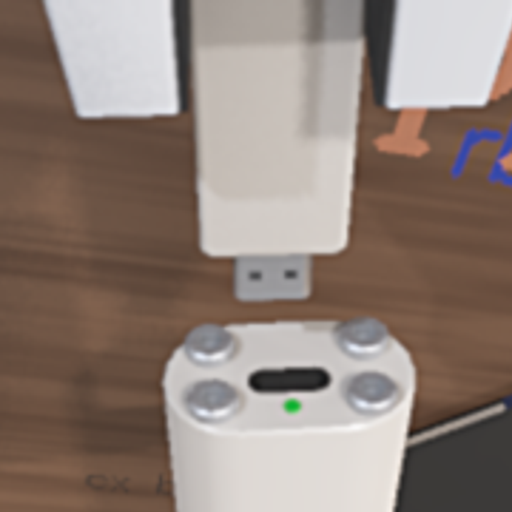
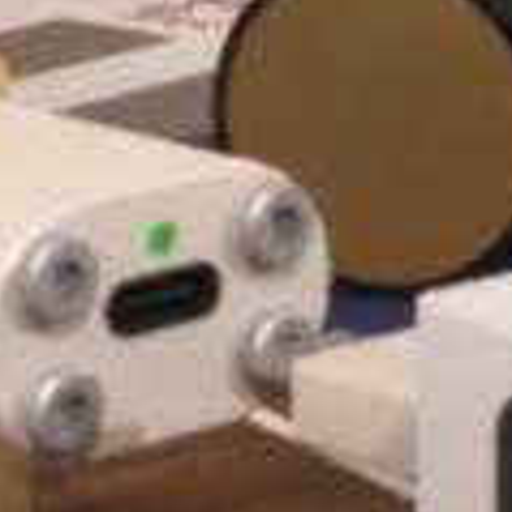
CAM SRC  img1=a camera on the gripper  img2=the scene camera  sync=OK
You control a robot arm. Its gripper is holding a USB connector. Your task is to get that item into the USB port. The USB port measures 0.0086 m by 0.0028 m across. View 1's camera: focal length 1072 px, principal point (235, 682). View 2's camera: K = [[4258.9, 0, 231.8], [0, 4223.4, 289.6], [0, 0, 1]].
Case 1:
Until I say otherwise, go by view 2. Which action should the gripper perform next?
Shift the USB connector 1.1 mm up in the image and 2.7 mm towards the camera. Then slide it straight in.

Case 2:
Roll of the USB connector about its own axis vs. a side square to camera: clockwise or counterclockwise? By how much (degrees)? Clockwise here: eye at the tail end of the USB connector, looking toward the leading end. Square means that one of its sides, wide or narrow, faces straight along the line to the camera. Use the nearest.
23° counterclockwise
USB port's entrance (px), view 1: (289, 380)
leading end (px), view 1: (272, 292)
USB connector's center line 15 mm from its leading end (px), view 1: (273, 165)
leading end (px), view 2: (299, 357)
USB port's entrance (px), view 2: (163, 299)
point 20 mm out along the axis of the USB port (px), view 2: (375, 359)
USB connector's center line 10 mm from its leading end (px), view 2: (408, 388)
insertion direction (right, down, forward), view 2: [-0.65, -0.18, 0.74]
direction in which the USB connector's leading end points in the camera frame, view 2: [-0.65, -0.18, 0.74]
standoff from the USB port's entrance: 10.7 mm
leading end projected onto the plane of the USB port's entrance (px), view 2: (189, 325)
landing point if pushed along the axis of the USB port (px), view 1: (270, 367)
